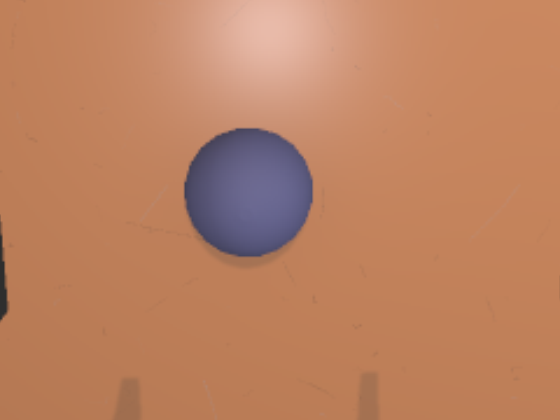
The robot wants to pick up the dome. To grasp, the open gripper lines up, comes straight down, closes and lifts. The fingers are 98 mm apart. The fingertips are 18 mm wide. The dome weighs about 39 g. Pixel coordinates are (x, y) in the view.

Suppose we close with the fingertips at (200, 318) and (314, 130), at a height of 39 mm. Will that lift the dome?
No
